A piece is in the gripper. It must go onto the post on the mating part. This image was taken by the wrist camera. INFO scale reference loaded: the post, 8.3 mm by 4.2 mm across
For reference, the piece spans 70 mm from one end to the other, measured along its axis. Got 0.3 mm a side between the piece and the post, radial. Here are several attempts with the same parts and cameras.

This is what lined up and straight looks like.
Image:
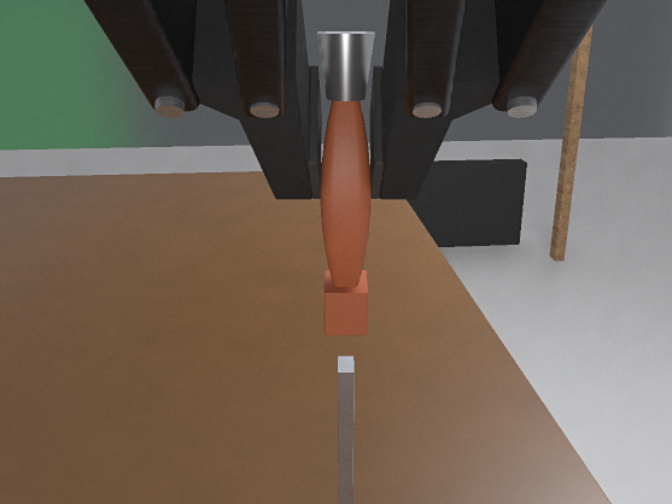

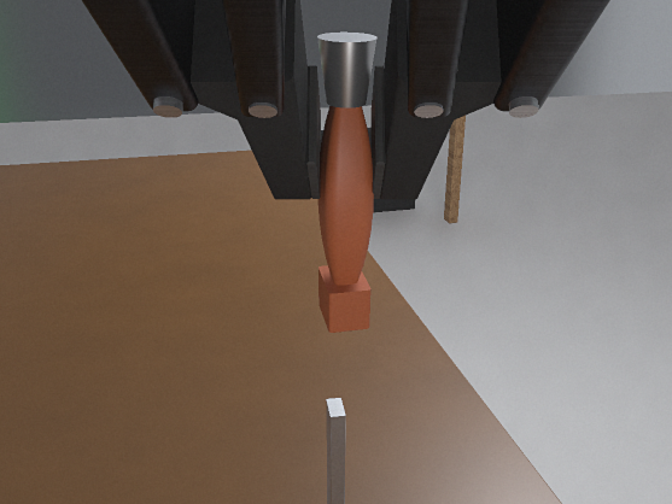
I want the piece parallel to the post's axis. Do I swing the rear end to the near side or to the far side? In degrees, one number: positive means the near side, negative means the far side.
-3
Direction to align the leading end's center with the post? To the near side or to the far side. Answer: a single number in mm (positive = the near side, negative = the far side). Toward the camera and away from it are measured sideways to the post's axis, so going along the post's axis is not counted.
1
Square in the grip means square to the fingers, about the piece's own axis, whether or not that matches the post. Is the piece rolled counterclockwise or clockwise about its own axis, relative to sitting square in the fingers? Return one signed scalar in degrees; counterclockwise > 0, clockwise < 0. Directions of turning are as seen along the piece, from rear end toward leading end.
13
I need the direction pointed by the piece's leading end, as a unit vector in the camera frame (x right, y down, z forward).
[-0.01, 0.89, 0.45]

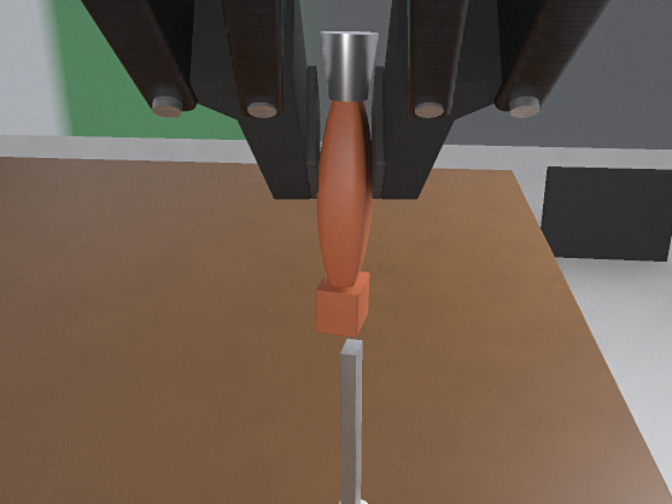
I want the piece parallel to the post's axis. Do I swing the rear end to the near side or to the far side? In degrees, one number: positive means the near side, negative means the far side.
0
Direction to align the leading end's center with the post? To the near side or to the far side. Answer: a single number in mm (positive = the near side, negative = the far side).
0
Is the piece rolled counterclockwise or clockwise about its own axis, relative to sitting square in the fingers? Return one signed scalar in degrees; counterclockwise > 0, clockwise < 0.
-13
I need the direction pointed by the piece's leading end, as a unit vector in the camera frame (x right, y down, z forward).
[-0.02, 0.94, 0.35]

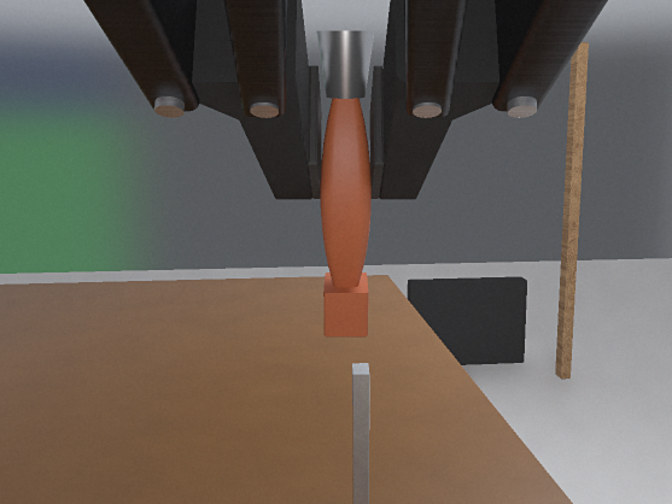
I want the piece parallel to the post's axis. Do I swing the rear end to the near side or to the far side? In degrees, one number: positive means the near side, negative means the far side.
-8
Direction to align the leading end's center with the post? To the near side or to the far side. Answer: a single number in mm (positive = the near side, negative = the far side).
0
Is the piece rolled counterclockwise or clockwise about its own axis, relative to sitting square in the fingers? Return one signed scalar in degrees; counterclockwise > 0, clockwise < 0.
0
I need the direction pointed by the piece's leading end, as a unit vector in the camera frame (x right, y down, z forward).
[0.00, 0.95, 0.30]

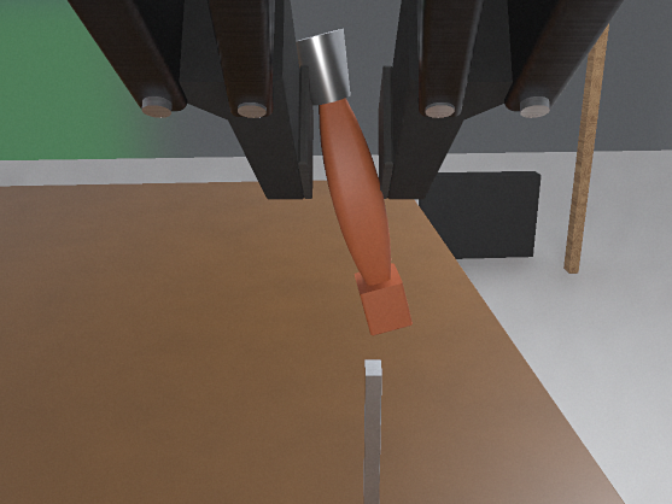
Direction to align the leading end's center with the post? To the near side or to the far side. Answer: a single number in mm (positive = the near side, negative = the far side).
1
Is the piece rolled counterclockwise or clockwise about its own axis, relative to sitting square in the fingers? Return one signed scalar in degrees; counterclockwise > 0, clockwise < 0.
5
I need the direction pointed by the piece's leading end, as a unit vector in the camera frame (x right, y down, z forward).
[0.25, 0.91, 0.32]

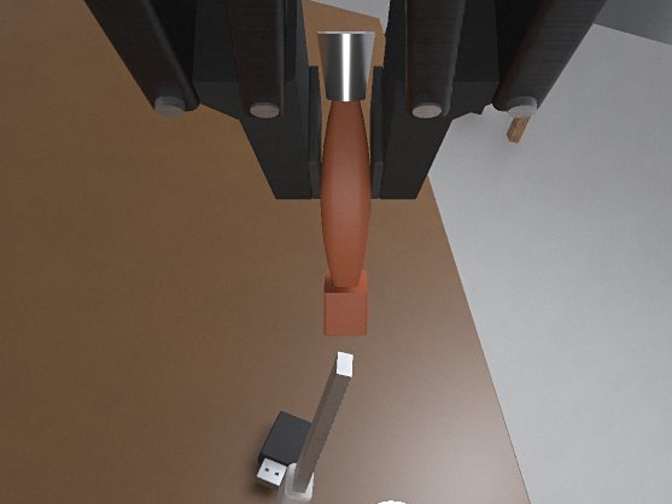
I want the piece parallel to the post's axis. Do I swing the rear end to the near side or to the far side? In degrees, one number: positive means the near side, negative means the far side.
12
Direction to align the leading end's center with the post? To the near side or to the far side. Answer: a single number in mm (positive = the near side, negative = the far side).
-1
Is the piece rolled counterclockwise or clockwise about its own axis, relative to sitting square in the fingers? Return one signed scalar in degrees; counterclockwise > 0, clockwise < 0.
0
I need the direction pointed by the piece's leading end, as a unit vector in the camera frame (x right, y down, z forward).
[0.00, 0.94, 0.35]

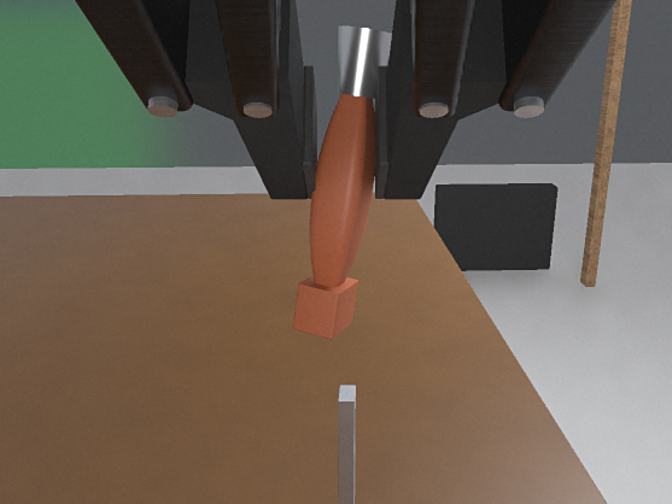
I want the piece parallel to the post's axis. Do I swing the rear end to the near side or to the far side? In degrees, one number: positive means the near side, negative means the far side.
5
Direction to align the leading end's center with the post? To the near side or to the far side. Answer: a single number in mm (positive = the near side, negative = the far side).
-3
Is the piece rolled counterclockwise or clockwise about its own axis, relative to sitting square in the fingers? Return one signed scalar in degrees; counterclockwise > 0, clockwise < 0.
-19
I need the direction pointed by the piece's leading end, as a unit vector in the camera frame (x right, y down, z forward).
[-0.15, 0.96, 0.24]

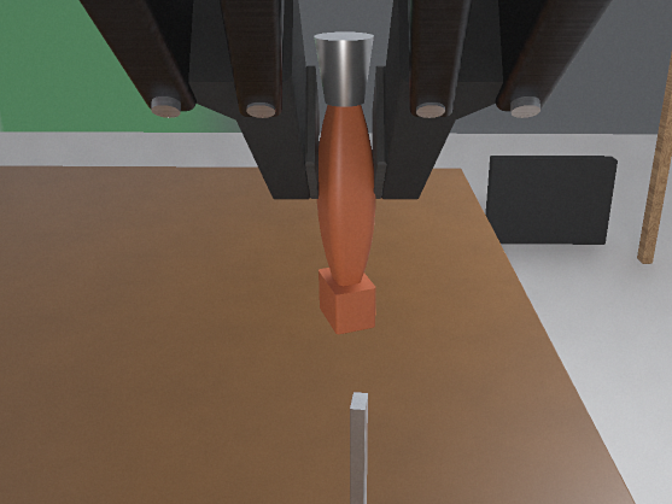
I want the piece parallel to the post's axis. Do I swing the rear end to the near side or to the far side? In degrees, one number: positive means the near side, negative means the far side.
-4
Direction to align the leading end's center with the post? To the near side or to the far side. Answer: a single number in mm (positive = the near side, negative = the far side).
-4
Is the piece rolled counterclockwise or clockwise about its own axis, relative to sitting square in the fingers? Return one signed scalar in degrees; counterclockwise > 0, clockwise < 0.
19
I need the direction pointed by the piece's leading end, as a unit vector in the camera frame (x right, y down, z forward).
[0.01, 0.90, 0.43]
